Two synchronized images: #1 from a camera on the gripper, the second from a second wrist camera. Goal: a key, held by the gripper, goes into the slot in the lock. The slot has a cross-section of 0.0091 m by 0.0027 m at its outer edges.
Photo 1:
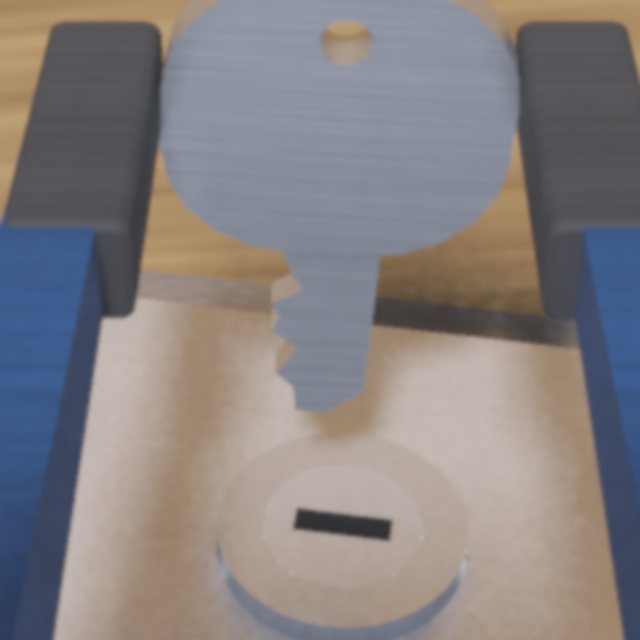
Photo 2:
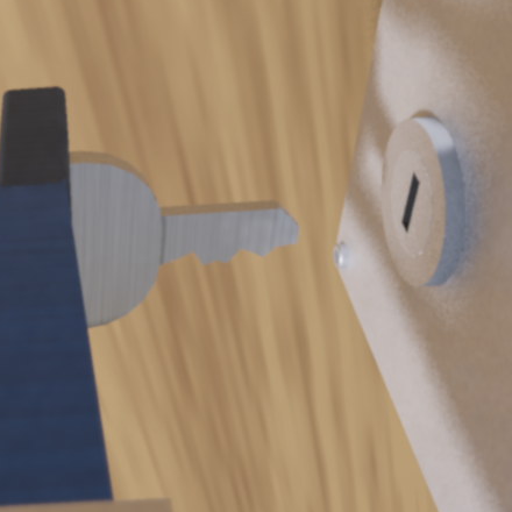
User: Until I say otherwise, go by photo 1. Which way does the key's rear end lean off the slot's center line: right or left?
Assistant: right
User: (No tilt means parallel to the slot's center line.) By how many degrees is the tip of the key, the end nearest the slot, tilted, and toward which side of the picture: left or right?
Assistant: 2° to the left
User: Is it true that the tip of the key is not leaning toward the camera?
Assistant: Yes
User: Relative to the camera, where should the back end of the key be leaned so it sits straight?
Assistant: Away from the camera
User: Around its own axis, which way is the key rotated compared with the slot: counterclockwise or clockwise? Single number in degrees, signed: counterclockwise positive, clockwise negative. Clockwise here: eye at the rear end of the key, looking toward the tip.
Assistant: 7
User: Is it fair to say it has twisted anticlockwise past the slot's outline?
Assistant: Yes
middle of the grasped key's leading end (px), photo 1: [310, 400]
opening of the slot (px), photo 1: [342, 524]
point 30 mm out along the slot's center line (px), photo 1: [355, 281]
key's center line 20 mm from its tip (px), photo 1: [326, 235]
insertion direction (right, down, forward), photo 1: [-0.03, 0.81, 0.58]
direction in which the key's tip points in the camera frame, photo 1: [-0.07, 0.78, 0.63]
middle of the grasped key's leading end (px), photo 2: [295, 230]
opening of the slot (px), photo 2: [410, 203]
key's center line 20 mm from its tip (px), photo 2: [155, 239]
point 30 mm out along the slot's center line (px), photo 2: [195, 216]
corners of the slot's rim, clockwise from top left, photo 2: [413, 170], [420, 182], [407, 234], [401, 222]
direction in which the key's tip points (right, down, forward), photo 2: [0.99, -0.06, 0.09]
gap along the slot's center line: 16 mm
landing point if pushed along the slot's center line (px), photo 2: [406, 223]
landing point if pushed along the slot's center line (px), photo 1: [306, 522]
